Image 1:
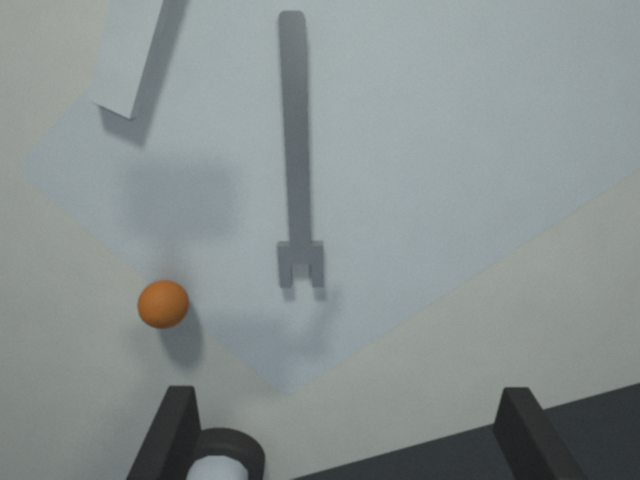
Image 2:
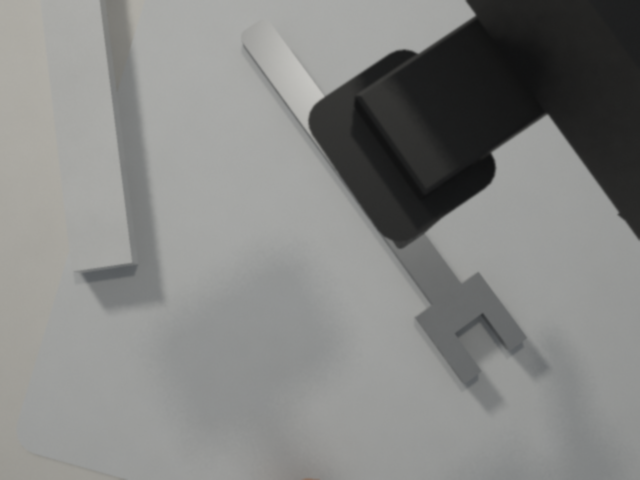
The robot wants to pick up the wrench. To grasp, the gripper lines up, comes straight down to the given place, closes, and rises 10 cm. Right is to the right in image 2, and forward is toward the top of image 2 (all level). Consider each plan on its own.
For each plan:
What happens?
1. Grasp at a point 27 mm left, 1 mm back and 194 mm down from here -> It's held firmly, and lifts cleanly.
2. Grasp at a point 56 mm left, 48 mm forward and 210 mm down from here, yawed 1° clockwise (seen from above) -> A finger hits the table on the way in.
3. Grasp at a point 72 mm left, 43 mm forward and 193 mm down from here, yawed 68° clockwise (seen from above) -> A finger hits the wrench on the way in.
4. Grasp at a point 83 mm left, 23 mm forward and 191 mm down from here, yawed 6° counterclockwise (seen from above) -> It's held firmly, and lifts cleanly.
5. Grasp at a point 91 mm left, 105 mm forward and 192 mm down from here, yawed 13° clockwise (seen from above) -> The fingers miss it, and close on air.
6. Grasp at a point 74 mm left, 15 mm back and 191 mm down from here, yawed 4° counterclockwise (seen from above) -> A finger hits the wrench on the way in.
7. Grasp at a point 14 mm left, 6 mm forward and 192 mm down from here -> It's held firmly, and lifts cleanly.
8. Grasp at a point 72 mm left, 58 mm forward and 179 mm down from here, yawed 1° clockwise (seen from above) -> The fingers miss it, and close on air.
